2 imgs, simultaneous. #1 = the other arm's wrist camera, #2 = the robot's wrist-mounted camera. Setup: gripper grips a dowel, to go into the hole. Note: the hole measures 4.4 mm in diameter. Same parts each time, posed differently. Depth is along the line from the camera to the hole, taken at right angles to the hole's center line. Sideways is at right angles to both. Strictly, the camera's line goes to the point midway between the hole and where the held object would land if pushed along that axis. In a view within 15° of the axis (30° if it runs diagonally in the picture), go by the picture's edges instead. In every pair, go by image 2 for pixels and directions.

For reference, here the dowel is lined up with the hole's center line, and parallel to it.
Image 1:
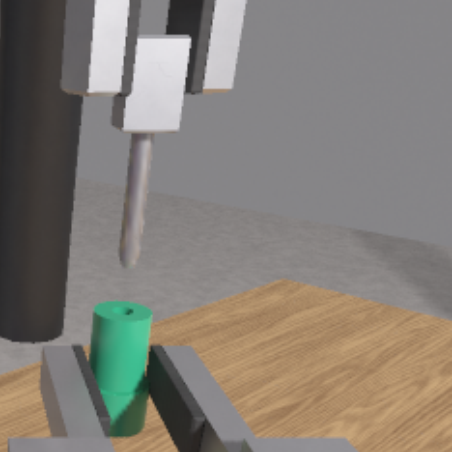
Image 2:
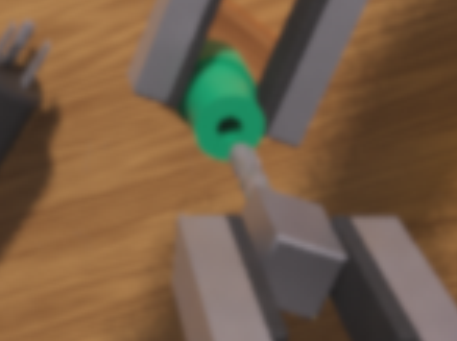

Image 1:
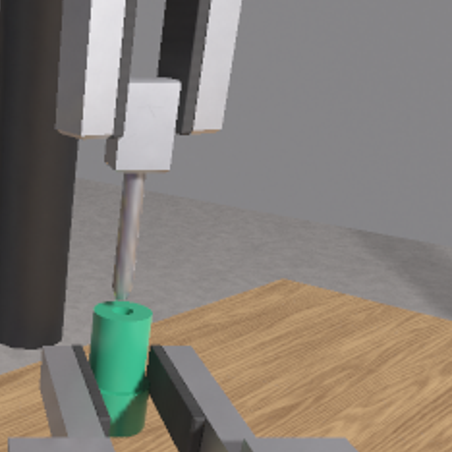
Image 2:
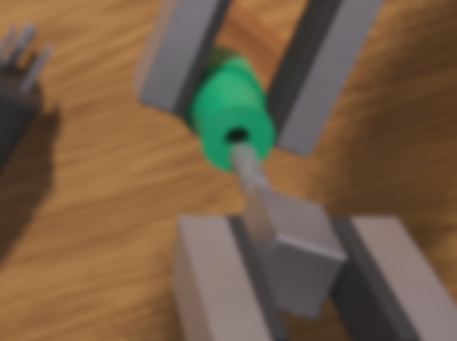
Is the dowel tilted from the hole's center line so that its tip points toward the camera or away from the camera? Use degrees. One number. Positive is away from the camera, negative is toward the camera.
0

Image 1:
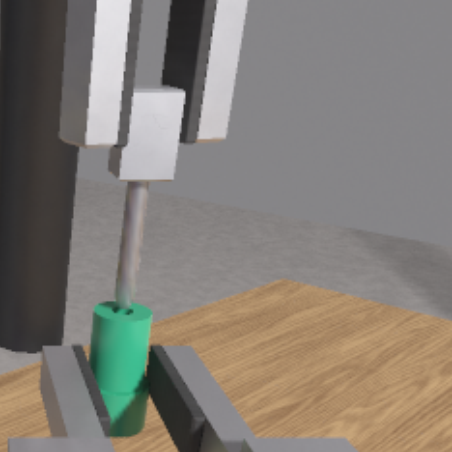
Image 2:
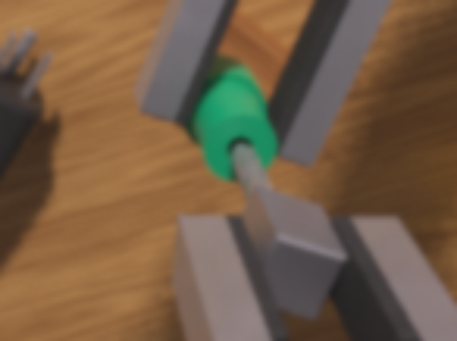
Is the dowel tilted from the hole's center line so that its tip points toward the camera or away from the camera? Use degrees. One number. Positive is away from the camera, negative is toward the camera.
0

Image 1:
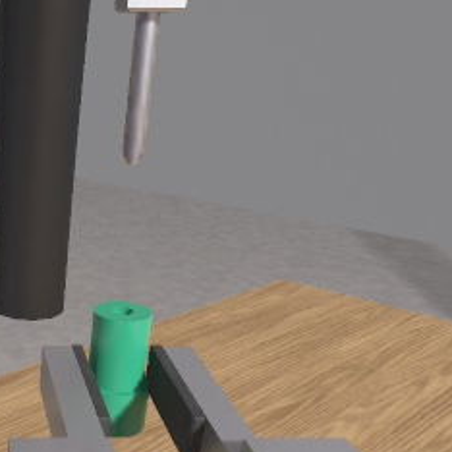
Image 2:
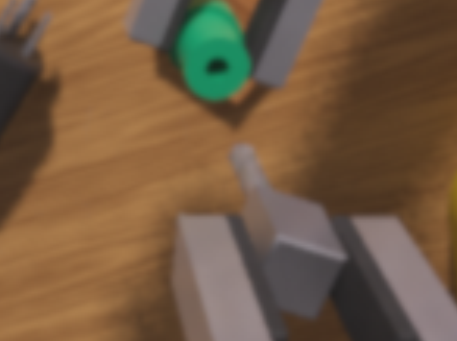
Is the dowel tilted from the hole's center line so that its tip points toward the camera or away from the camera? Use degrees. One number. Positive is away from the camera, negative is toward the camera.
0

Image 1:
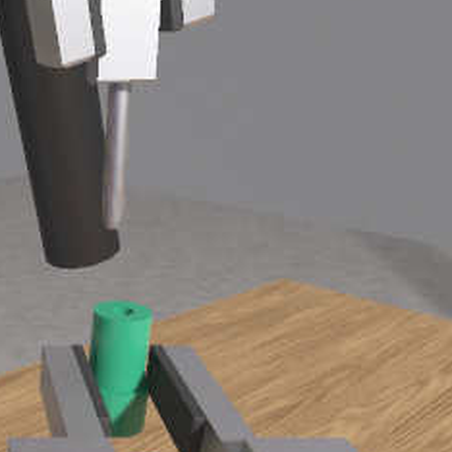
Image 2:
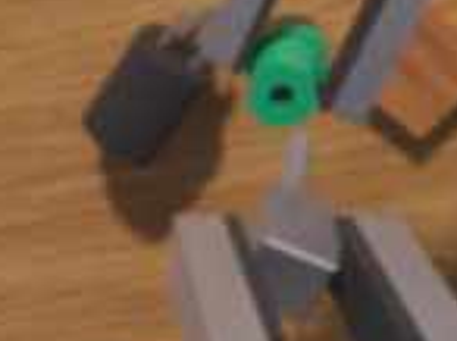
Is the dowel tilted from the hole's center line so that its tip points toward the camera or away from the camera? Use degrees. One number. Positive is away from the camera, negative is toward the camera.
-4

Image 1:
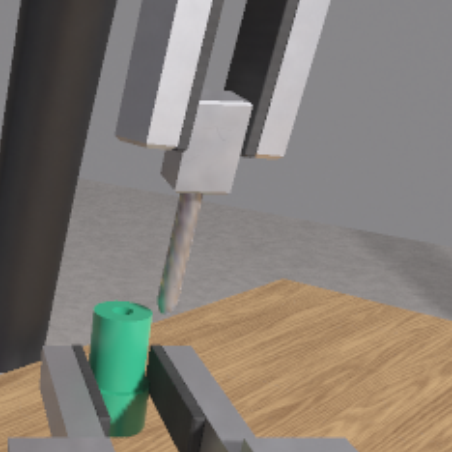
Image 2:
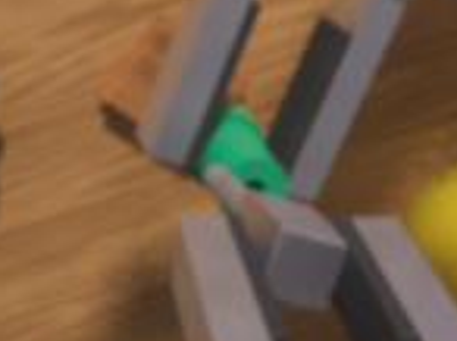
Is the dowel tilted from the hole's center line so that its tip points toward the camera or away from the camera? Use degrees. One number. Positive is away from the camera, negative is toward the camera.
6
